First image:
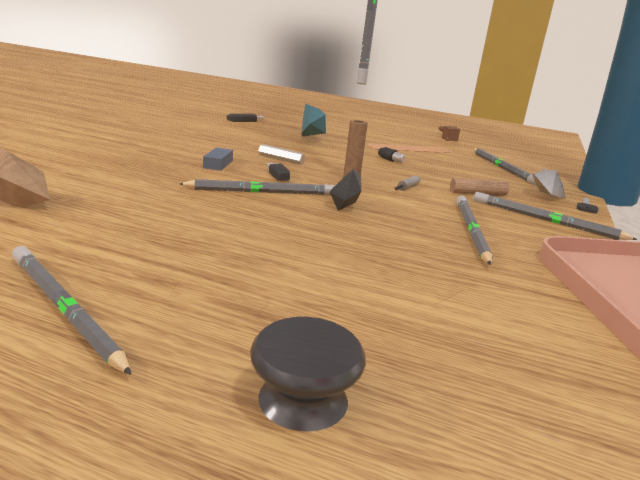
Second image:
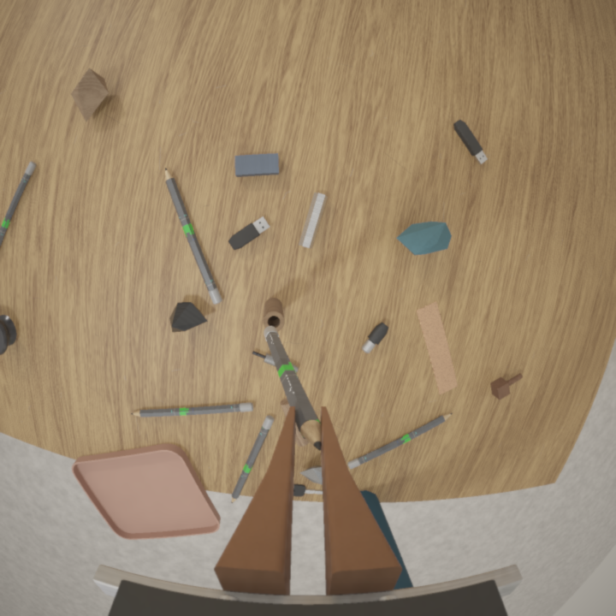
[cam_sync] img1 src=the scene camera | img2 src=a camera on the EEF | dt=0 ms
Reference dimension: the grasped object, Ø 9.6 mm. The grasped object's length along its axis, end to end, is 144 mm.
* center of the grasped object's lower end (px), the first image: (361, 84)
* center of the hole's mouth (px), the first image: (358, 121)
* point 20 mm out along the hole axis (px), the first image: (361, 100)
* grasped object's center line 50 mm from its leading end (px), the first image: (368, 28)
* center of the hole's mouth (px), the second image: (273, 321)
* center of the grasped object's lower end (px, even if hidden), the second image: (270, 332)
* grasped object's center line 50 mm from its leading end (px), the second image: (280, 356)
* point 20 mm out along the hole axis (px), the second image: (274, 328)
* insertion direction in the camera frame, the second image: [-0.10, -0.22, 0.97]
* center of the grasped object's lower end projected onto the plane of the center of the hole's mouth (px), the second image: (270, 319)
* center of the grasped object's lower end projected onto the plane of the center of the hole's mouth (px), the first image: (356, 121)
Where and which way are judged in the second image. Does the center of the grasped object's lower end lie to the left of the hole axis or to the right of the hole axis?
left
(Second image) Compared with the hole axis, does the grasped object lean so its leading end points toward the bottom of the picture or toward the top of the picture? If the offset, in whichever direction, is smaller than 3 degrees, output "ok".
ok
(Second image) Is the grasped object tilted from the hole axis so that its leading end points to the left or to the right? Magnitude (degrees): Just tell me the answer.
left, 7 degrees
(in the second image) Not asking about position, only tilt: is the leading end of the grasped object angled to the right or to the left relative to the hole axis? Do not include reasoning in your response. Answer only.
left
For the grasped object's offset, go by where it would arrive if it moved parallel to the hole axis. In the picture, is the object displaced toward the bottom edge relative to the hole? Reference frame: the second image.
No
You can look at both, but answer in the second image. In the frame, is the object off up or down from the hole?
up
